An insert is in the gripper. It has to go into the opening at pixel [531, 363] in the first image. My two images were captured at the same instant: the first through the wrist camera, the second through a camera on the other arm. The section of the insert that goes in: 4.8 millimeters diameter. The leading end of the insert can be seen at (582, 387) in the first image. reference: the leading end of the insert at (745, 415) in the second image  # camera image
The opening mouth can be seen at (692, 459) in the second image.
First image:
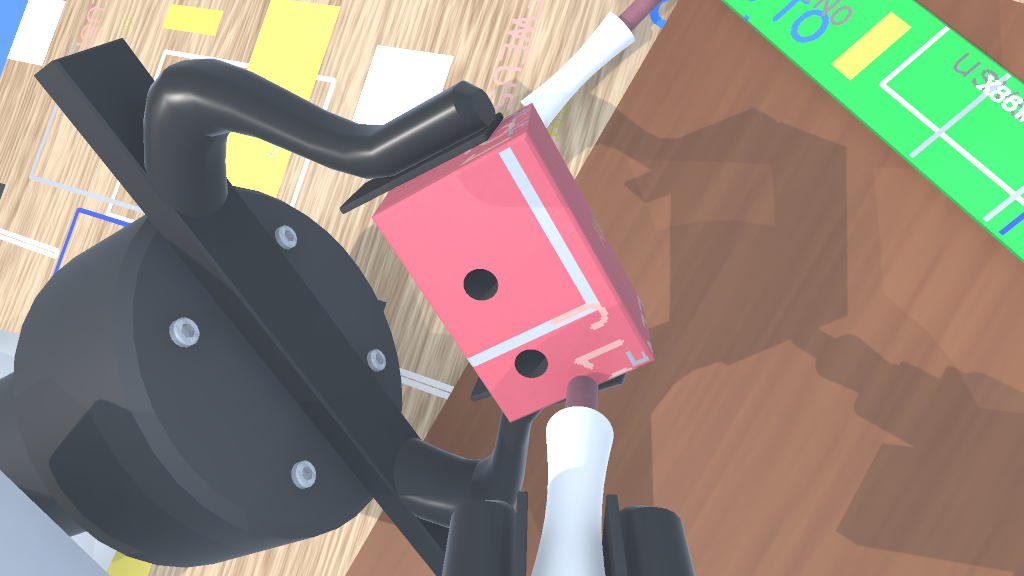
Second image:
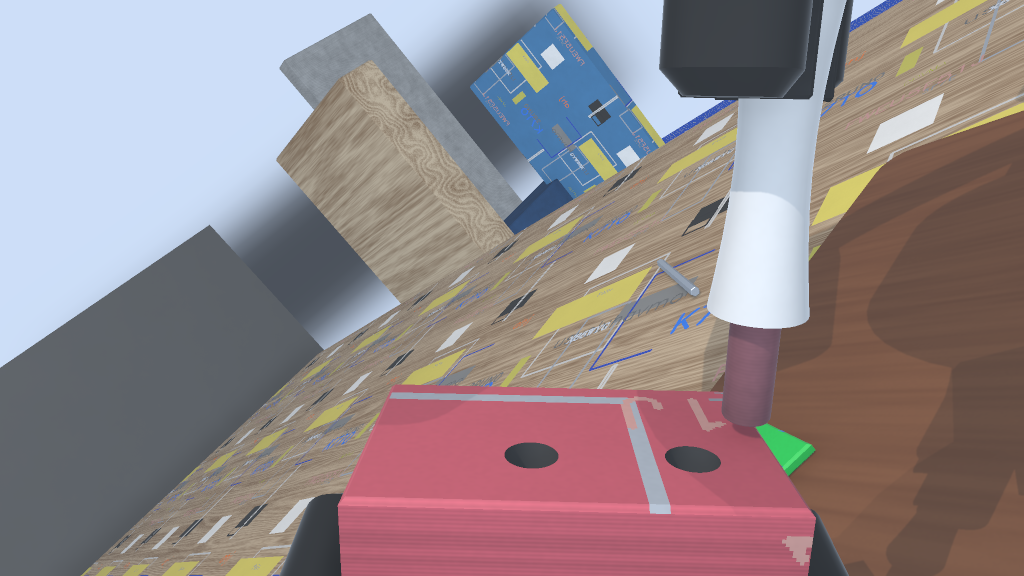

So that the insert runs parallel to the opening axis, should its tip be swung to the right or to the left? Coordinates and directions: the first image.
Left
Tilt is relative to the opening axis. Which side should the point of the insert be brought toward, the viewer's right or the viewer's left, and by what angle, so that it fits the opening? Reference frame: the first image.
The viewer's left, 4°
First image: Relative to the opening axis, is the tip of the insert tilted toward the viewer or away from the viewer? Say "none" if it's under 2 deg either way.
none
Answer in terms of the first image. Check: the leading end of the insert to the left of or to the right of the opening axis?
Right
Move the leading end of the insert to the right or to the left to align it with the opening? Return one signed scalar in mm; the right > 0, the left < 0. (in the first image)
-8
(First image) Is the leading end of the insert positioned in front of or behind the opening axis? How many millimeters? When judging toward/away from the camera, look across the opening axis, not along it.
Behind, 3 mm
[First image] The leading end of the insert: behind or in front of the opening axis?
Behind
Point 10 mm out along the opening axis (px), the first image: (528, 400)
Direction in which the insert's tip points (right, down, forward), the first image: [0.13, -0.44, 0.89]
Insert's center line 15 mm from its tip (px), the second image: (760, 275)
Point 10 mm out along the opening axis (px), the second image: (701, 360)
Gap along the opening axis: 2 mm
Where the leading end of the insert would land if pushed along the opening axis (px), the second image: (743, 433)
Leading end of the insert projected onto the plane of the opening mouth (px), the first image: (582, 380)
